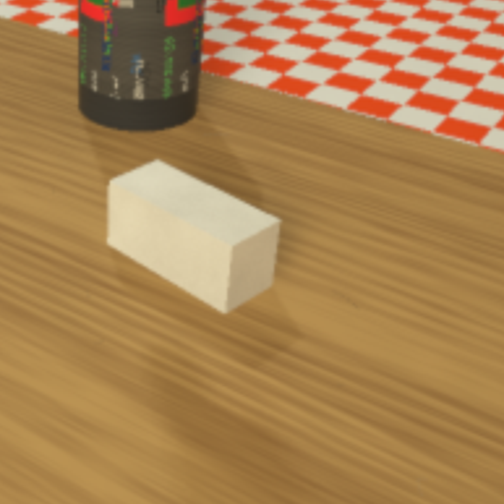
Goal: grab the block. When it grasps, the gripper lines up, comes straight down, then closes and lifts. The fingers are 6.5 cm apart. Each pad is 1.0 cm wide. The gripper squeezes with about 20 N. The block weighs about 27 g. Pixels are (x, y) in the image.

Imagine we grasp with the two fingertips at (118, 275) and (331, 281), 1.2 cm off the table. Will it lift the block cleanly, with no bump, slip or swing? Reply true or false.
false
